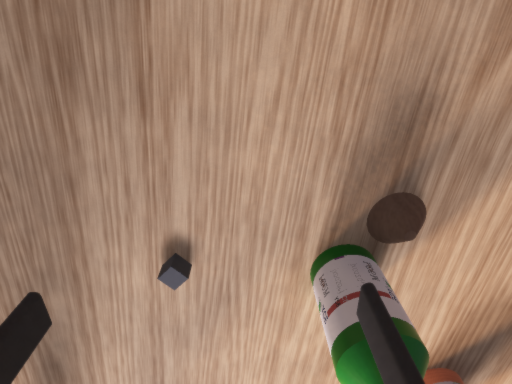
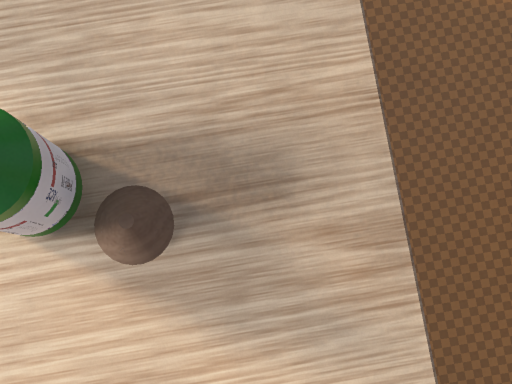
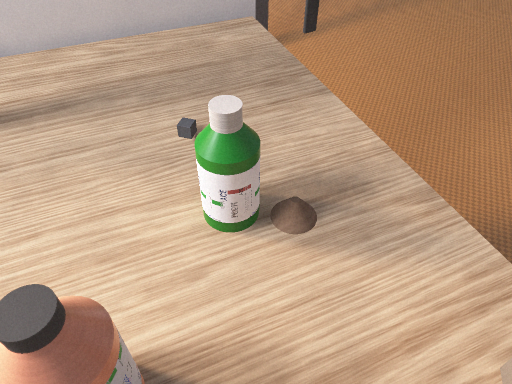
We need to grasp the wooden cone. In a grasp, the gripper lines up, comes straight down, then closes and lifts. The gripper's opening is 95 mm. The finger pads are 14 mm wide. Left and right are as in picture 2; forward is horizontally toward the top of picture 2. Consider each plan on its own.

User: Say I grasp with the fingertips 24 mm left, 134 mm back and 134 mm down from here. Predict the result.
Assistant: It slips out of the fingers as they lift.

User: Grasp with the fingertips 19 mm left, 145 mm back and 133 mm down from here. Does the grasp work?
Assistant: No.

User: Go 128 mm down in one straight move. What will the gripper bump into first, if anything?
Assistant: Nothing

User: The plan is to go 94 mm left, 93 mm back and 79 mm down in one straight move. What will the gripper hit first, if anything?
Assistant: The bottle

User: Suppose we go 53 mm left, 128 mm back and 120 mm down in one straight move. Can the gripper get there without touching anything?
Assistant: No.
